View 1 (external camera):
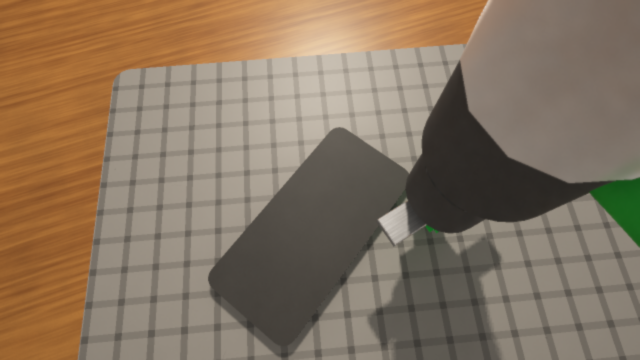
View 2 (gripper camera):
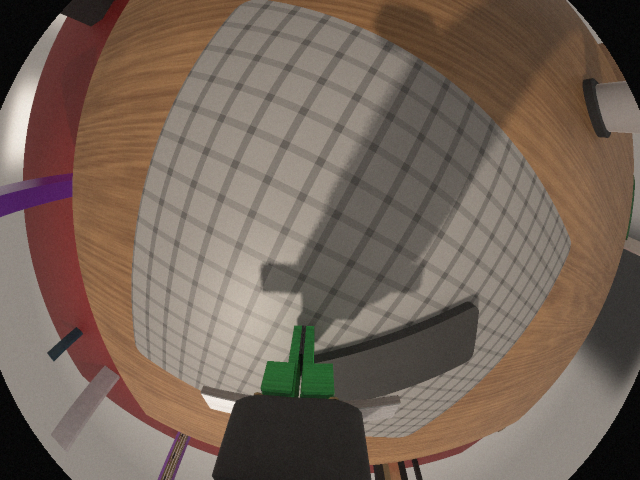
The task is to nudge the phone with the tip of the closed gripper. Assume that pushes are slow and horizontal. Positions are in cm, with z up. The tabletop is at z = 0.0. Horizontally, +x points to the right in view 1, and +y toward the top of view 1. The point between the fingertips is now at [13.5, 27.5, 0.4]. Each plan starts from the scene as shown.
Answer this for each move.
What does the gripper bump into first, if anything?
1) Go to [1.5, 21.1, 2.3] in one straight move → The phone
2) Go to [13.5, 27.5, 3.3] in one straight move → Nothing
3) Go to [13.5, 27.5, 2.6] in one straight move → Nothing
